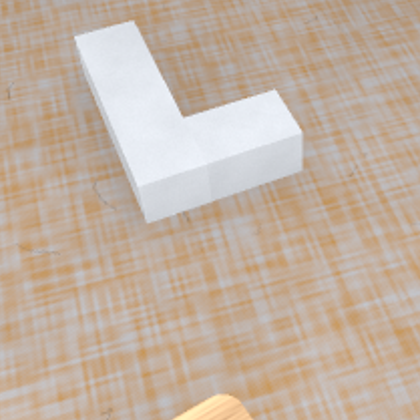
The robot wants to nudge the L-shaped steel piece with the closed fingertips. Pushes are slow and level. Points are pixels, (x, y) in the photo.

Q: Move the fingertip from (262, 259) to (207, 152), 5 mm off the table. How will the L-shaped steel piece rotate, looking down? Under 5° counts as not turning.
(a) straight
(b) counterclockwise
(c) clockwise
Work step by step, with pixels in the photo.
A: In the photo, it goes mostly up.
The center of mass is at (169, 123). Projected to the push's height, it's at (171, 134).
The push's line passes right of the center of mass.
Pushing up, right of the center of mass, turns it counterclockwise.
Answer: b
